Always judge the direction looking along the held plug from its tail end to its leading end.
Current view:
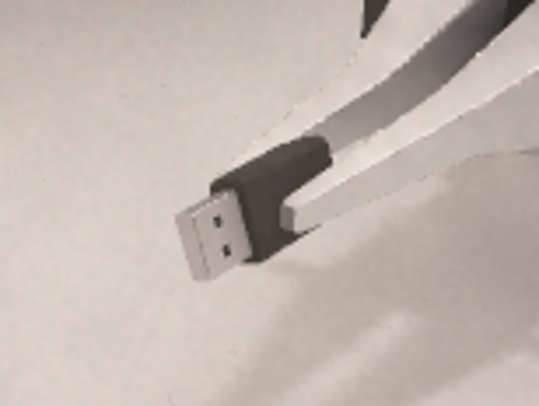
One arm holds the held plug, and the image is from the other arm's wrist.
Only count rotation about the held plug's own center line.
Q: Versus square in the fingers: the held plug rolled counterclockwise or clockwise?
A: Clockwise
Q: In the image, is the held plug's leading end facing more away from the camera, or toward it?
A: Toward
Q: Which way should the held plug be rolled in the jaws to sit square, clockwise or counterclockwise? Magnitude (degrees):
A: Counterclockwise, 21.5 degrees
